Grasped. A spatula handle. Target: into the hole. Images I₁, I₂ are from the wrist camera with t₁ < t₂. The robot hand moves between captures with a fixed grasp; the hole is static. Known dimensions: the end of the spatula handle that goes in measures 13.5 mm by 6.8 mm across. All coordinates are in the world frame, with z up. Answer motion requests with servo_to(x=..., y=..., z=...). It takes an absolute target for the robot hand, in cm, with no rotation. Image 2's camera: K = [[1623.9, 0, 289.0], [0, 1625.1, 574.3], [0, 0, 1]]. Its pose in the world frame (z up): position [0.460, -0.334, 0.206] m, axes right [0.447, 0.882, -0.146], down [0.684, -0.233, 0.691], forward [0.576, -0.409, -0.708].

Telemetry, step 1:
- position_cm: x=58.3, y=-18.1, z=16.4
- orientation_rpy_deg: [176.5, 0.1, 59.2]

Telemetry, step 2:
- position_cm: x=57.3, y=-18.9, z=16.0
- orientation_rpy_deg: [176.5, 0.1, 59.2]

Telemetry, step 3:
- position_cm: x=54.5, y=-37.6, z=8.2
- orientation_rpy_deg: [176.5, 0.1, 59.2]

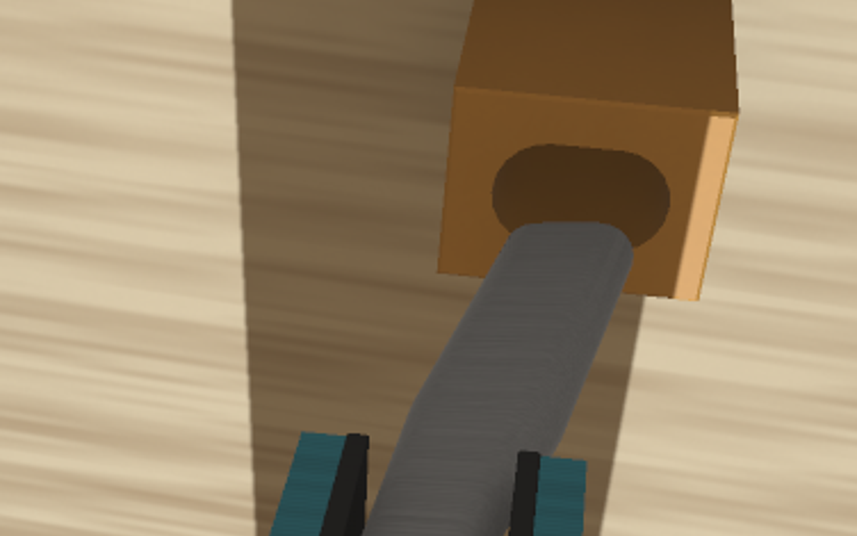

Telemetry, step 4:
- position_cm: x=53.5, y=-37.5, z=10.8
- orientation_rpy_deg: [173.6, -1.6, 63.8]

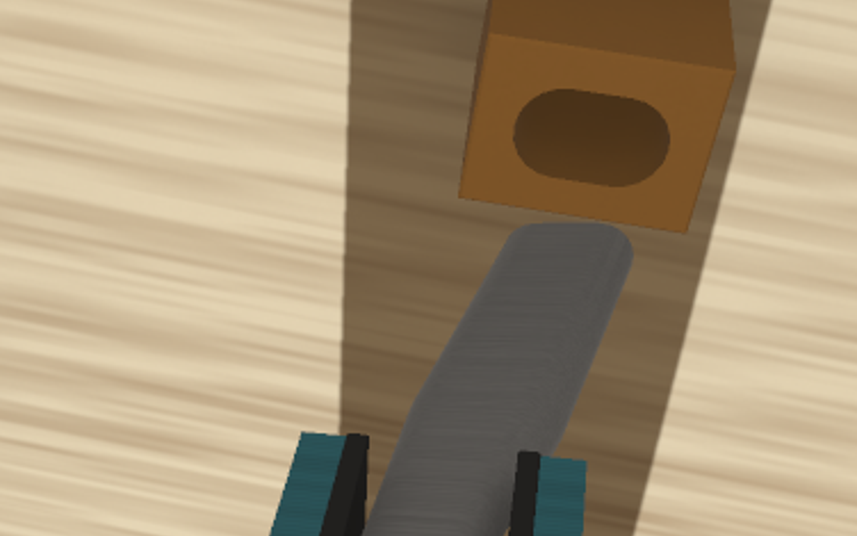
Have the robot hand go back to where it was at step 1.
servo_to(x=58.3, y=-18.1, z=16.4)

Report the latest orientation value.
[173.6, -1.6, 63.8]

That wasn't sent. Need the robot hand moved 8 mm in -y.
servo_to(x=53.5, y=-38.3, z=10.8)
